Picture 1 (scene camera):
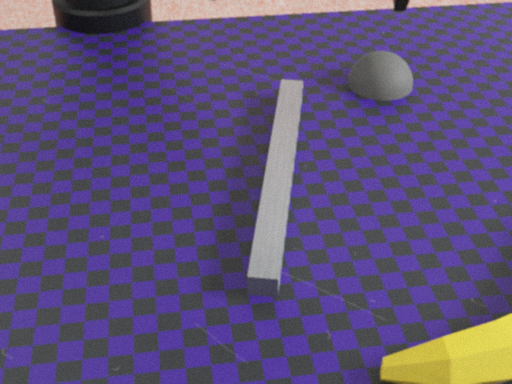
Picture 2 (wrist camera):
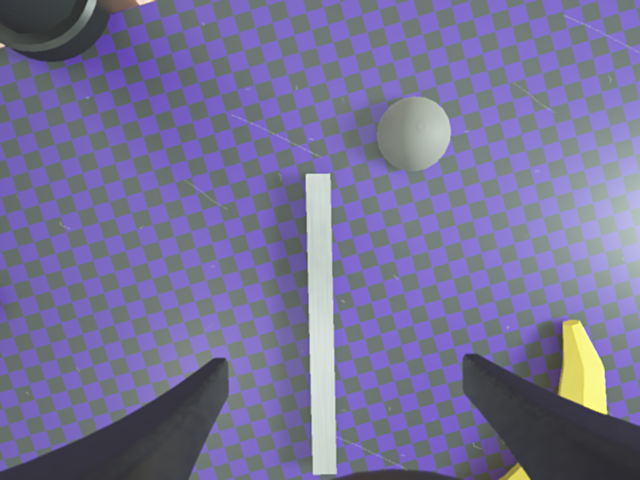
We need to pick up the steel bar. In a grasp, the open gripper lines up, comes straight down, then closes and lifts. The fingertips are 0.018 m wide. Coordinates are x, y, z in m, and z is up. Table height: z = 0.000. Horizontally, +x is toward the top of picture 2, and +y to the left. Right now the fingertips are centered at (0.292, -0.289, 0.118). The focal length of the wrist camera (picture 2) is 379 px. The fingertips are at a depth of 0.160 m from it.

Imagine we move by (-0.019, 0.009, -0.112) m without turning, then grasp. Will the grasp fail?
No
